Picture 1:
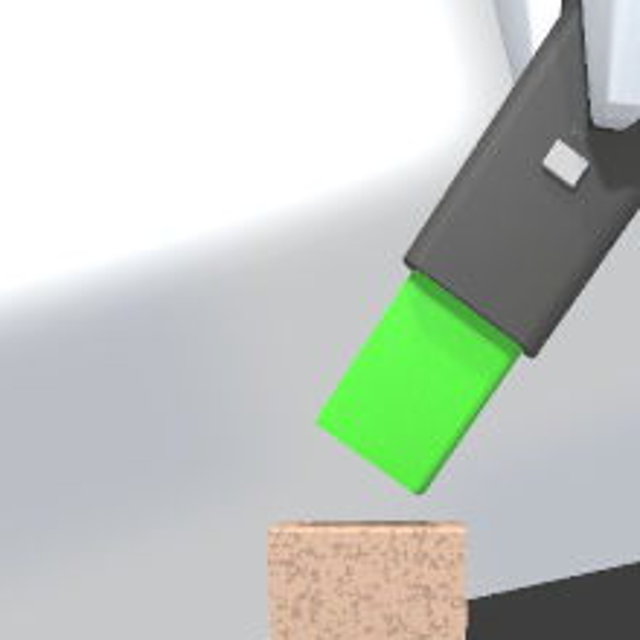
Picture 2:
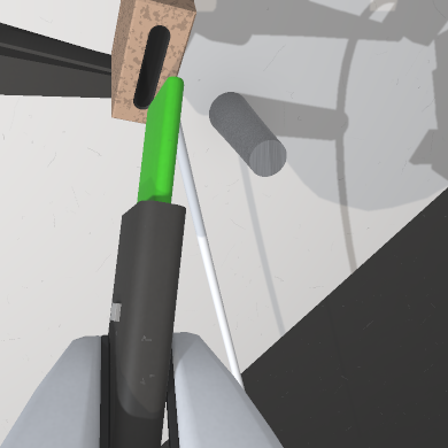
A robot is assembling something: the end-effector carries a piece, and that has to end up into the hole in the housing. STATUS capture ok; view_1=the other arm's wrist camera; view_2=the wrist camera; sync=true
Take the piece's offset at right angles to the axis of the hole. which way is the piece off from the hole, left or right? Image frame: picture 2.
right
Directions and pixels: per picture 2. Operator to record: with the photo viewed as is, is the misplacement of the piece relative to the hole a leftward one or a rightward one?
Rightward
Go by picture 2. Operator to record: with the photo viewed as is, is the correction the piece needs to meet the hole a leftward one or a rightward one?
Leftward
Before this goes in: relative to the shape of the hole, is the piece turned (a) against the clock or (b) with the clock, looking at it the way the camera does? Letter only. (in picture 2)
b
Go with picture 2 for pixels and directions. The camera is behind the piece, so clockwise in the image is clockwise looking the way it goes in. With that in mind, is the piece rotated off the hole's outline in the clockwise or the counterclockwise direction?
It's rotated off in the clockwise direction.
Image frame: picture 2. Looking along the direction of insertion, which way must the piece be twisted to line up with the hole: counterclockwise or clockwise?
counterclockwise
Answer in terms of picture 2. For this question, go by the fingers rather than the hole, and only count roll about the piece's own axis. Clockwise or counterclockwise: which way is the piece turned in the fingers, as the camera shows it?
clockwise
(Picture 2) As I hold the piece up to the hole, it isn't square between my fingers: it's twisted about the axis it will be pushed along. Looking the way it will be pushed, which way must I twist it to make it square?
Counterclockwise
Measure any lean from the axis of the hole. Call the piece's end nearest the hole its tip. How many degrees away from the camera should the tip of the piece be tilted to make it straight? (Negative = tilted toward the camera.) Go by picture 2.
33°
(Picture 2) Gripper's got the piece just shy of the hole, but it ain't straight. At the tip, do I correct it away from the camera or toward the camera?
Away
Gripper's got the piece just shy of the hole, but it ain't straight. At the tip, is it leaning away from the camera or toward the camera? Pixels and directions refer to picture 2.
Toward
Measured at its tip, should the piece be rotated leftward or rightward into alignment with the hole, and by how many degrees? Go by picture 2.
Leftward, 12°
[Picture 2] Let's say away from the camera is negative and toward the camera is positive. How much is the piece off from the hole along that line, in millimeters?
-0.7 mm
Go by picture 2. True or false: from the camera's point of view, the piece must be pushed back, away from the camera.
False
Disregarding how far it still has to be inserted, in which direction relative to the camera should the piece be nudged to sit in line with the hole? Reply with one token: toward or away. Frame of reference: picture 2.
toward
